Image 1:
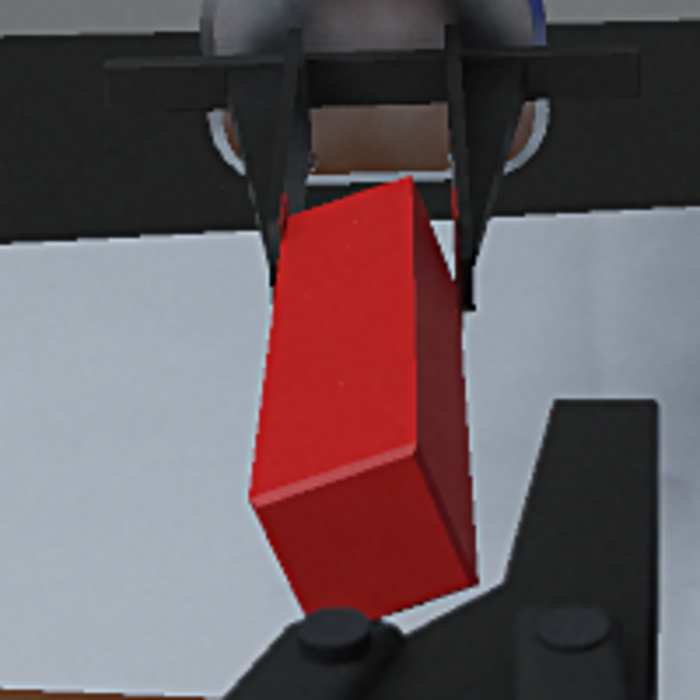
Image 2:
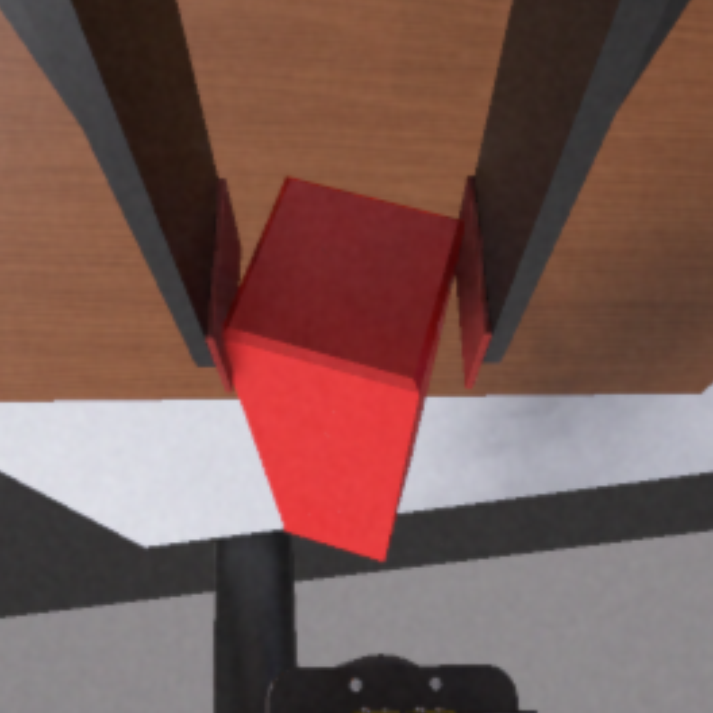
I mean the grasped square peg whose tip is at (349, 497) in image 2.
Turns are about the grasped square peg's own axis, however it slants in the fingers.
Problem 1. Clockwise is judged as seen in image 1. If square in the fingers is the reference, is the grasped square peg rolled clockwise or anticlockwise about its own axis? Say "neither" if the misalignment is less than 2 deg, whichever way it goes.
Anticlockwise

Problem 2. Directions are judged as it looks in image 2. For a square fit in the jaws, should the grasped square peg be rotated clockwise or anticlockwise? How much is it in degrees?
Anticlockwise, 18 deg

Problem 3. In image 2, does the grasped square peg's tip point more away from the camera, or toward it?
Away

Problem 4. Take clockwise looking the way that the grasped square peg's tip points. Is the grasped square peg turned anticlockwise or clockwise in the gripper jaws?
Clockwise

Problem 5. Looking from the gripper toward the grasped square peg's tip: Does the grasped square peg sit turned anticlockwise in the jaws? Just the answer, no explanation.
No
